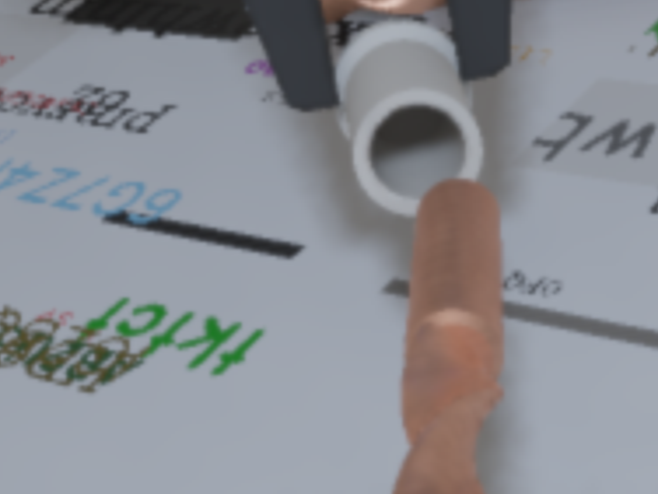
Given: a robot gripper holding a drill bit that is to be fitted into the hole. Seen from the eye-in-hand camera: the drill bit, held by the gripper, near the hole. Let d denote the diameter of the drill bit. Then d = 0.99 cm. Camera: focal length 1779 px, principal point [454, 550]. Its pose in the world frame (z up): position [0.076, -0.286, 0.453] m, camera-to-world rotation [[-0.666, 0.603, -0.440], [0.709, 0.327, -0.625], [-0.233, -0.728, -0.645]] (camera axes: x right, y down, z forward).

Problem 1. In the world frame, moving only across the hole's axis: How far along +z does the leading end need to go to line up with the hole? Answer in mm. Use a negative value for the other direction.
4.9
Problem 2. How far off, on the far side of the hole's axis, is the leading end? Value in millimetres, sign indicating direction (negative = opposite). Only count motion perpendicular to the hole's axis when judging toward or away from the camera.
4.9
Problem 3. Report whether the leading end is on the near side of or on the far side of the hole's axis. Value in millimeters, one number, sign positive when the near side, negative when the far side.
-4.9
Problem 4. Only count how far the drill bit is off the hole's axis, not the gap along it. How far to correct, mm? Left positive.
2.6 mm
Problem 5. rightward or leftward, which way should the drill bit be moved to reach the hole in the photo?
leftward
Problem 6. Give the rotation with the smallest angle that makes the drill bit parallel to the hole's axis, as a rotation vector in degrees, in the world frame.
[-1, 0, 7]
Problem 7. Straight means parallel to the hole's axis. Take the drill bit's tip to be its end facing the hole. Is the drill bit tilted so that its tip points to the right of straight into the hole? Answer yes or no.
yes
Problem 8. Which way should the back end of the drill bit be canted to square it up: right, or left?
It should be canted right.
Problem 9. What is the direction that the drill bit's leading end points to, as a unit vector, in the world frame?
[-0.70, -0.69, -0.18]
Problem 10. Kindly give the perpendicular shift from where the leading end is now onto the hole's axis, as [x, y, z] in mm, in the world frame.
[1.6, -2.3, 4.9]
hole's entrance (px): [418, 153]
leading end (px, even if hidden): [458, 215]
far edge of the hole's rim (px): [431, 198]
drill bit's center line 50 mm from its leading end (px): [451, 408]
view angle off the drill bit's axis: 21°
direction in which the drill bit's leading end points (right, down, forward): [0.01, -0.52, 0.86]
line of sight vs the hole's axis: 18°
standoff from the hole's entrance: 10.7 mm
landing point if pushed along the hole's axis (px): [449, 185]
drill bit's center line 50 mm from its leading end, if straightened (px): [514, 400]
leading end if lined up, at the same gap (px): [426, 182]
